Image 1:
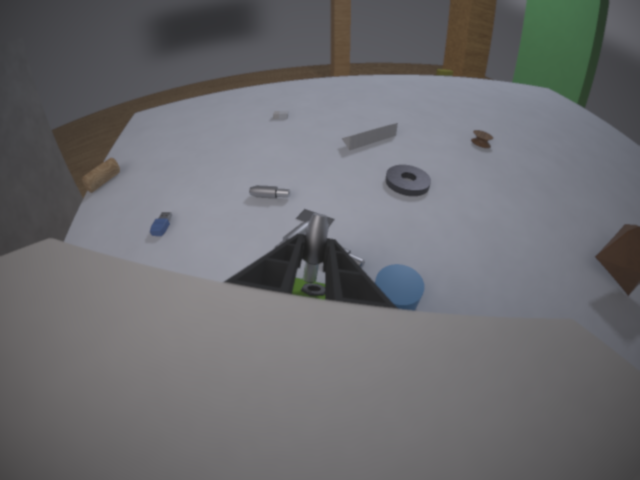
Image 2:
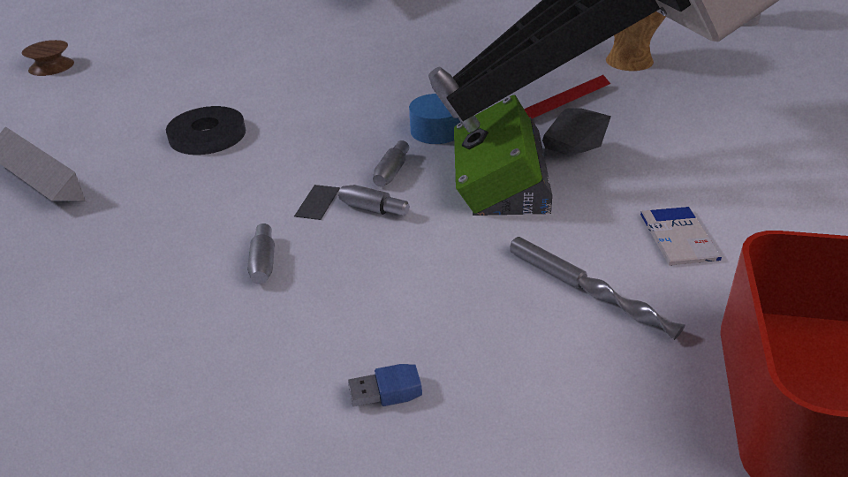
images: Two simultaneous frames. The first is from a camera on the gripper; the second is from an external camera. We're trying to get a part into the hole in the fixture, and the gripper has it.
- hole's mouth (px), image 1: (314, 288)
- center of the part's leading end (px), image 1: (309, 281)
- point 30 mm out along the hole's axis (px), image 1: (319, 243)
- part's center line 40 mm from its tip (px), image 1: (319, 218)
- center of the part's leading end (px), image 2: (475, 128)
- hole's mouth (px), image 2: (474, 137)
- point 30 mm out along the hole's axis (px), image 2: (447, 98)
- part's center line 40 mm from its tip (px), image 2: (436, 74)
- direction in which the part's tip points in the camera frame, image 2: [0.56, 0.68, 0.47]
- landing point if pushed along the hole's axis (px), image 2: (480, 136)
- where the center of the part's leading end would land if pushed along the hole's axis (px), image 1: (308, 290)
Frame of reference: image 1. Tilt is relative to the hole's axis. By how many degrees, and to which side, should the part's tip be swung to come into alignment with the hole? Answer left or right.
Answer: 2 degrees, right
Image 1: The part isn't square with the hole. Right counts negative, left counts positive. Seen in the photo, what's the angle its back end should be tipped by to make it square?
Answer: 2°
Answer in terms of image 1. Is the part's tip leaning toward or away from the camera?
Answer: It's leaning toward the camera.
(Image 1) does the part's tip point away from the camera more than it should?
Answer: no
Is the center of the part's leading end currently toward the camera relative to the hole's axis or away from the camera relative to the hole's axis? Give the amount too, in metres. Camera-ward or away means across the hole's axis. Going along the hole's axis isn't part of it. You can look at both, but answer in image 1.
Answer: toward, 0.003 m
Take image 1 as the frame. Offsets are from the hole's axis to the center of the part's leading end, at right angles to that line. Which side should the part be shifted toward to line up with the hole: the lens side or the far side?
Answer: the far side
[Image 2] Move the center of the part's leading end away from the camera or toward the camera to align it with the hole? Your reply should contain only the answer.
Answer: away
